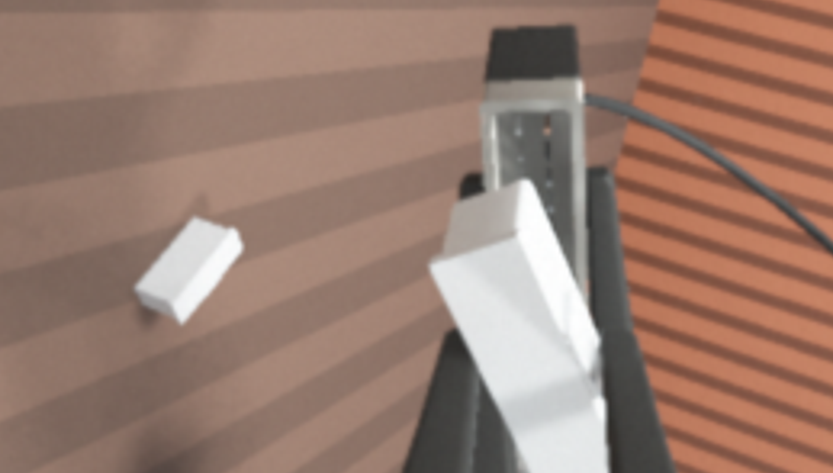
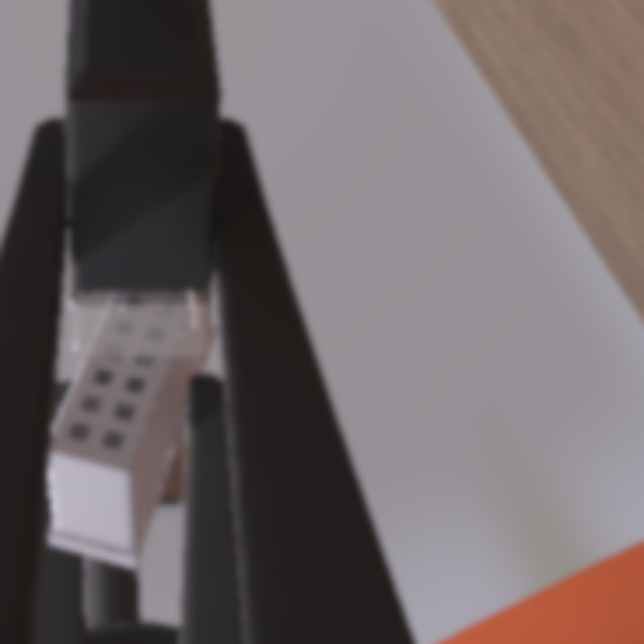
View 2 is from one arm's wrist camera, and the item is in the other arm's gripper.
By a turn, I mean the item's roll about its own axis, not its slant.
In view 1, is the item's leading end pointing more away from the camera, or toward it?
away

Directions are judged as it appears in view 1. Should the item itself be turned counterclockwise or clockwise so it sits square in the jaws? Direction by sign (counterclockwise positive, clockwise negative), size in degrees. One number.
-22

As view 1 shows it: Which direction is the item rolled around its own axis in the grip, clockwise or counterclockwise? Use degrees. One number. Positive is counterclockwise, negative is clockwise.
22

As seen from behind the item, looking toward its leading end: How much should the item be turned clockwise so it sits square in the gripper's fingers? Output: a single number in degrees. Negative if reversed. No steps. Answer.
22
